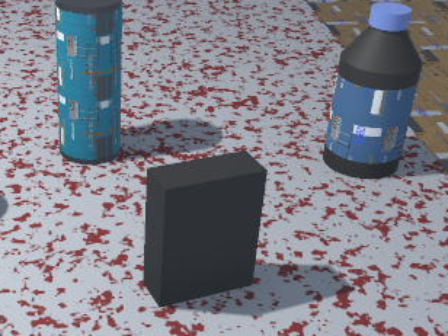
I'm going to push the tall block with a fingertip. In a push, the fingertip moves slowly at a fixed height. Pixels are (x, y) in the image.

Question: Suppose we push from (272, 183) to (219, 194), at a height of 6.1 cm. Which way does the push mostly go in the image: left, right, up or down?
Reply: left

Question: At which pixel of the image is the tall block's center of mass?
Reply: (202, 229)

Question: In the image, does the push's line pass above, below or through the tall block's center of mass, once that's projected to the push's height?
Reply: Above it

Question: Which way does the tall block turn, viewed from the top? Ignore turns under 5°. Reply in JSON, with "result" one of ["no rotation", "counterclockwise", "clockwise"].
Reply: {"result": "counterclockwise"}
